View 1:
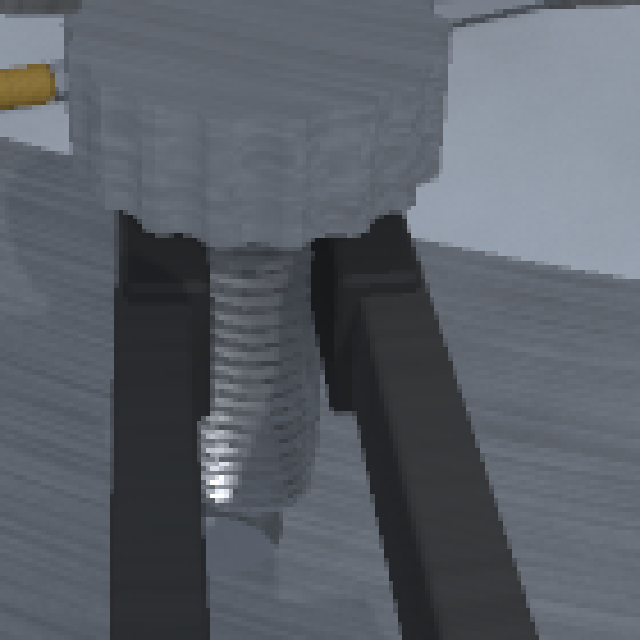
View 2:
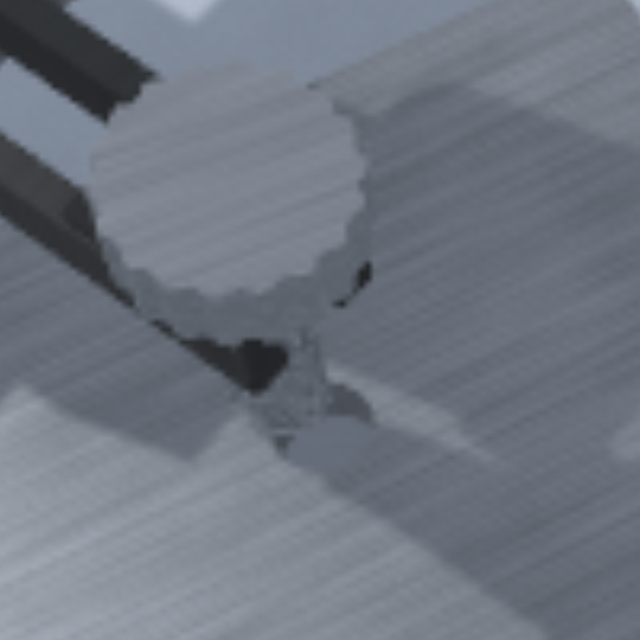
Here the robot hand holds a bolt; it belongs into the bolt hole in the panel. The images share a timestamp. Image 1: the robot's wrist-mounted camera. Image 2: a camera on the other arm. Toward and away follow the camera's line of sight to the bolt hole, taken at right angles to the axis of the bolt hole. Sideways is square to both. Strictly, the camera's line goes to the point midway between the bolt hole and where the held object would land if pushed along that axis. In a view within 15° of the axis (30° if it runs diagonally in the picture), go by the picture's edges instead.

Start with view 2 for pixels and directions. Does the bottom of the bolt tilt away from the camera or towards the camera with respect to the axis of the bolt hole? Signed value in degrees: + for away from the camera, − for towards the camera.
5
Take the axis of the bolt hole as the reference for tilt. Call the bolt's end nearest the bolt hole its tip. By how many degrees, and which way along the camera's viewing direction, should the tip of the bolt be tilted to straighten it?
5° toward the camera
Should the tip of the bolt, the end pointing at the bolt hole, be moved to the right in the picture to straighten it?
Yes
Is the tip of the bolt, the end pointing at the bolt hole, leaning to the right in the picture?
No
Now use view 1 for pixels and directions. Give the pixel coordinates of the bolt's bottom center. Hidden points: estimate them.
(250, 473)
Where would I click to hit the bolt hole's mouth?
(216, 523)
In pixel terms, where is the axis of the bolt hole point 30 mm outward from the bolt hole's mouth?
(218, 318)
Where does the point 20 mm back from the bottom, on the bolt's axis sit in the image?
(253, 311)
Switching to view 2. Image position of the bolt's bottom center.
(280, 393)
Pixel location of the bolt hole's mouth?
(322, 427)
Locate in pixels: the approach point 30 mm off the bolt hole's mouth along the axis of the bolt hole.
(272, 289)
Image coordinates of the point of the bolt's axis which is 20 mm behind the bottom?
(259, 309)
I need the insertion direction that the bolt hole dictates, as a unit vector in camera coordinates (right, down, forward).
[0.00, 0.43, 0.90]
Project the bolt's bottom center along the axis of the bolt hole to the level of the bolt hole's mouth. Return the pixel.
(297, 437)
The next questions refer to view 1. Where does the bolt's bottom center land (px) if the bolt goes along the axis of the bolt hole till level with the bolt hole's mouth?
(248, 534)
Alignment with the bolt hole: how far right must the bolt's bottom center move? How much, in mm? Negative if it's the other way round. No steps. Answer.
-3
